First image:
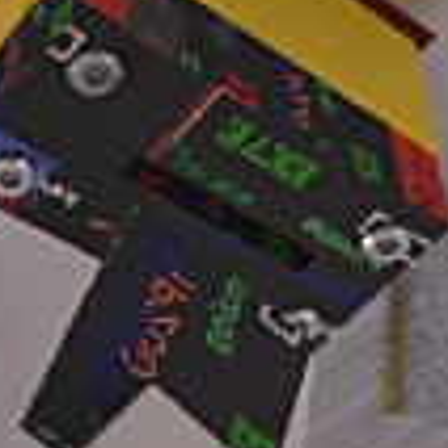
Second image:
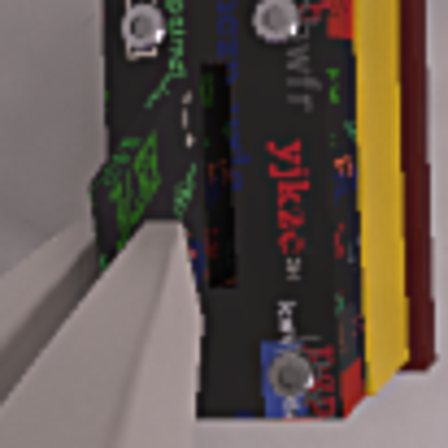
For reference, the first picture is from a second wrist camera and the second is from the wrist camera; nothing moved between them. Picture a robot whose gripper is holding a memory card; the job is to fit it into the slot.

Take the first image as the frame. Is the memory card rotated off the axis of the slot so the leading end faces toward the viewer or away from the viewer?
Away

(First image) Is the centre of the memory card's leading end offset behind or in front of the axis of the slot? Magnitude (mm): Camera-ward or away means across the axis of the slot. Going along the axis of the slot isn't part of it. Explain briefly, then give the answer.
The first image: leading end at (223, 278), slot at (221, 215)
The second image: leading end at (187, 185), slot at (218, 176)
Let g be the gap along the axis, d the offset away from the first image's camera, and s the offset to the right in the first image
s ≈ -0.2 mm
In the first image it looks 6.4 mm out along the axis: 0.64 g + 0.77 d = 6.4
In the second image it looks 3.3 mm out along the axis: 0.31 g - 0.82 d + 0.47 s = 3.3
Solving: g = 10.3 mm, d = -0.2 mm
So: 0.2 mm in front

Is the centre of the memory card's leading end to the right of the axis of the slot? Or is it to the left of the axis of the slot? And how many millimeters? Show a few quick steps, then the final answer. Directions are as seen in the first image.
Leading end at (223, 278), slot at (221, 215)
Gap along the axis ≈ 10.2 mm
Pushed straight in, it lands at (219, 214)
Its miss has a component of 1.4 px to the left
Scale that way ≈ 9.18 px/mm
Offset = 1.4 / 9.18 = 0.2 mm
So: 0.2 mm left

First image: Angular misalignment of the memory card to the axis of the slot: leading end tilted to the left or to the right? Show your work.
Leading end at (223, 278)
10 mm back along its center line: (197, 339)
If it were straight, that would be at (228, 346)
The difference has a component of 29.9 px to the left
At about 10.15 px/mm, that's 29.9 / 10.15 = 2.9 mm
Its back end leans asin(2.9 / 10) = 17° that way, so its leading end points to the right
So: Right
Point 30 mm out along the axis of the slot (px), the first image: (236, 422)
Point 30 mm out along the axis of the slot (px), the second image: (117, 199)
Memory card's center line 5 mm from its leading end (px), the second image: (178, 203)
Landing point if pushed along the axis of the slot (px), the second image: (217, 178)
